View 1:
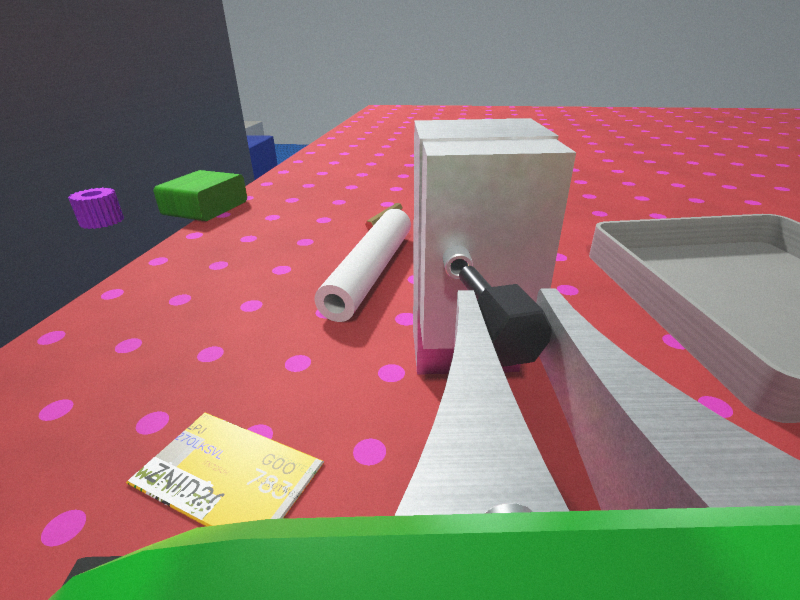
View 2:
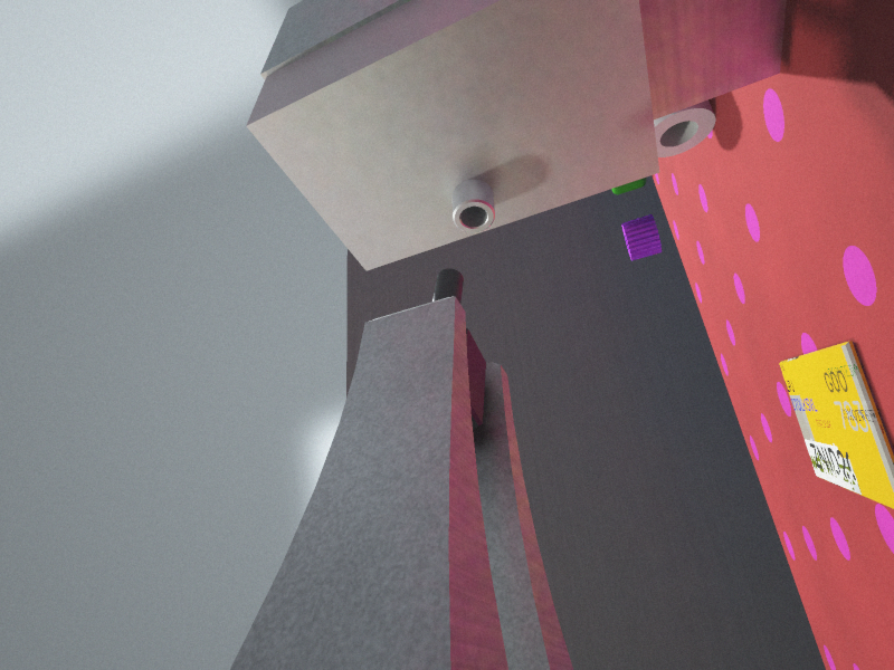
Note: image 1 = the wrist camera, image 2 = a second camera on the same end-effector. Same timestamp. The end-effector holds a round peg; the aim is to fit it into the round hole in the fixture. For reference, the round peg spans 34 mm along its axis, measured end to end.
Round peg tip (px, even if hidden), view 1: (467, 273)
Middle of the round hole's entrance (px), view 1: (459, 267)
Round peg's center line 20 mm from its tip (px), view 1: (495, 308)
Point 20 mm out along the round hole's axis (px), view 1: (469, 299)
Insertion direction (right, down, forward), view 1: [-0.02, -0.52, 0.85]
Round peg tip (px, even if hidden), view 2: (450, 277)
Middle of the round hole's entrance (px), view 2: (473, 217)
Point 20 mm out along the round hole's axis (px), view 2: (478, 288)
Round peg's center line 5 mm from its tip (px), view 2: (447, 293)
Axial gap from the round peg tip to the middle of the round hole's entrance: 14.9 mm
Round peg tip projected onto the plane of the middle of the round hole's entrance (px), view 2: (449, 226)
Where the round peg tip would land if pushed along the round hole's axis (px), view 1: (459, 251)

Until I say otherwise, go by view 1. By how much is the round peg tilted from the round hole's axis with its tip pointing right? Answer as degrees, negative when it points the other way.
-12

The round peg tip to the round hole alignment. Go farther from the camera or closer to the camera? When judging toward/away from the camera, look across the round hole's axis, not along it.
Farther

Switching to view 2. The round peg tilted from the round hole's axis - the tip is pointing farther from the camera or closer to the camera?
Farther

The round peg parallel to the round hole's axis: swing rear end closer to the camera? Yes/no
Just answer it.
No
